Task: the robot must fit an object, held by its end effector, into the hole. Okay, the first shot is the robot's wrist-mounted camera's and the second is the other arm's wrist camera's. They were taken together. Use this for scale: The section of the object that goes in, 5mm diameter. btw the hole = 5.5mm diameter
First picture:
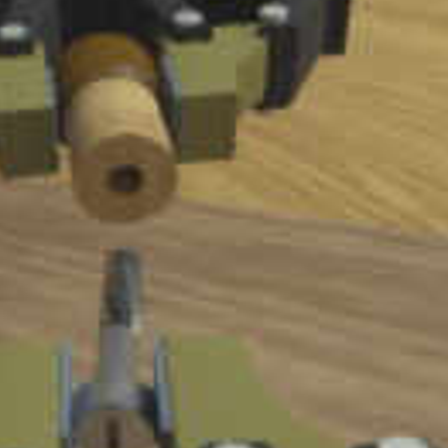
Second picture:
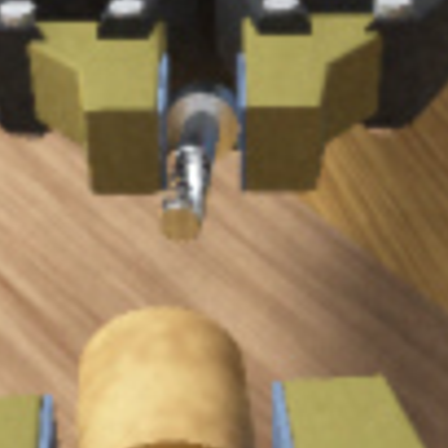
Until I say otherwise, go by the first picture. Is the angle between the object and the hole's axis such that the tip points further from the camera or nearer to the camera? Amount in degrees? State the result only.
nearer, 1°

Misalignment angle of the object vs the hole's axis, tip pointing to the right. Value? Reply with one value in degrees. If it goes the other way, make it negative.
+9

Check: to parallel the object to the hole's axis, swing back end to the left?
no

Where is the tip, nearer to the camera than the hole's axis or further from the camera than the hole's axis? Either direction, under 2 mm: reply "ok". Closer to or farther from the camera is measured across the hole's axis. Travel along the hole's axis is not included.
nearer

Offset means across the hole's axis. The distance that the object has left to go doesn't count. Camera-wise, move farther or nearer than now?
Farther

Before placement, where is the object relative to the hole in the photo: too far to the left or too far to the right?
It's too far to the left.
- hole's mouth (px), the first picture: (125, 180)
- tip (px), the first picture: (124, 260)
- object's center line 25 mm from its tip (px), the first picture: (115, 405)
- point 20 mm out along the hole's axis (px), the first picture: (143, 258)
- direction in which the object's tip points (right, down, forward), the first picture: [0.06, -0.64, 0.76]
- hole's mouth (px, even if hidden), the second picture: (161, 375)
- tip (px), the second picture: (179, 224)
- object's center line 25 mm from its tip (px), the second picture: (201, 128)
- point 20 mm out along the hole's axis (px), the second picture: (155, 260)
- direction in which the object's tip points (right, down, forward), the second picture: [-0.13, 0.55, -0.82]
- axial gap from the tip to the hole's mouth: 23 mm
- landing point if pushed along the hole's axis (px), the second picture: (190, 353)
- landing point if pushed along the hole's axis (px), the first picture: (105, 168)
